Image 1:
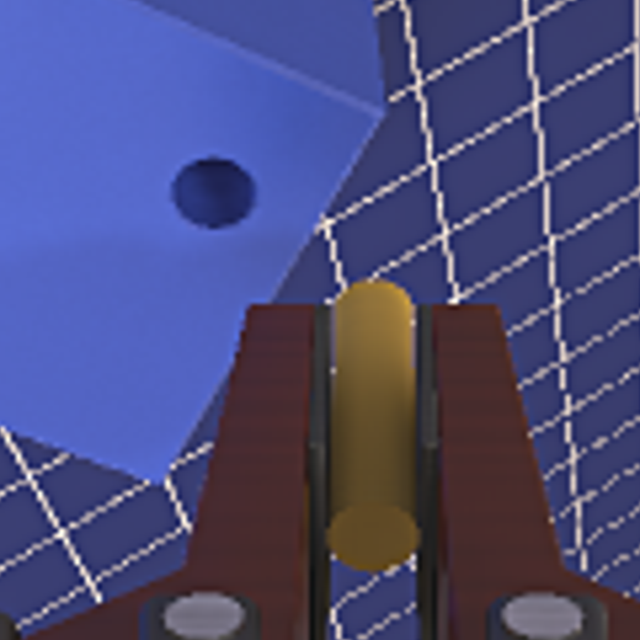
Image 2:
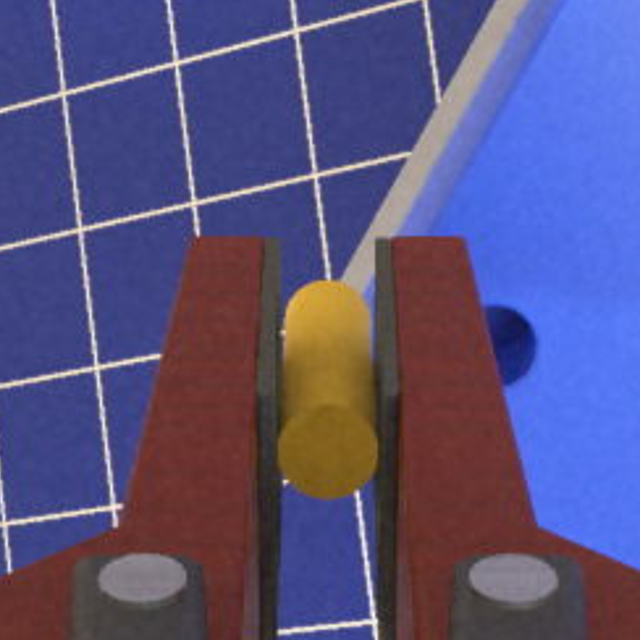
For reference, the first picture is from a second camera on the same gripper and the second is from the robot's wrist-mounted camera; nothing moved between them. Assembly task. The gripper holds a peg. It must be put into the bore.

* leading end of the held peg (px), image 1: (373, 312)
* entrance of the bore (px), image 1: (213, 195)
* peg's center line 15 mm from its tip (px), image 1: (373, 417)
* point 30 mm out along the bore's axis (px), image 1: (212, 404)
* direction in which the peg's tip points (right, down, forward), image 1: [0.00, -0.58, 0.81]
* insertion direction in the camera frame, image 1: [-0.06, -0.60, 0.80]
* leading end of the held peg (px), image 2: (327, 320)
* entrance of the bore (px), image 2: (493, 348)
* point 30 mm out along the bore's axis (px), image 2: (499, 466)
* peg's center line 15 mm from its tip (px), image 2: (327, 381)
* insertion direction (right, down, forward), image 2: [0.06, -0.27, 0.96]
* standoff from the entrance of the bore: 11.0 mm
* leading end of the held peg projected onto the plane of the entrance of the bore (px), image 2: (335, 285)
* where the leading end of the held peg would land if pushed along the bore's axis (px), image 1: (366, 241)
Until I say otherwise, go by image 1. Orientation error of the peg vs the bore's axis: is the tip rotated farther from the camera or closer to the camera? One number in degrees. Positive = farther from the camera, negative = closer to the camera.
1
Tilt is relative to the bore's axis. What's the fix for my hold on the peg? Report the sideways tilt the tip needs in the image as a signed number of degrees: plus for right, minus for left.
-3°
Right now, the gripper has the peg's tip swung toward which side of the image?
Right
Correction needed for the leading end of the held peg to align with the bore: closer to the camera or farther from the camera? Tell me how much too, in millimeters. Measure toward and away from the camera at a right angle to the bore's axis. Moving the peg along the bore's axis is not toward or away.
5.5 mm closer
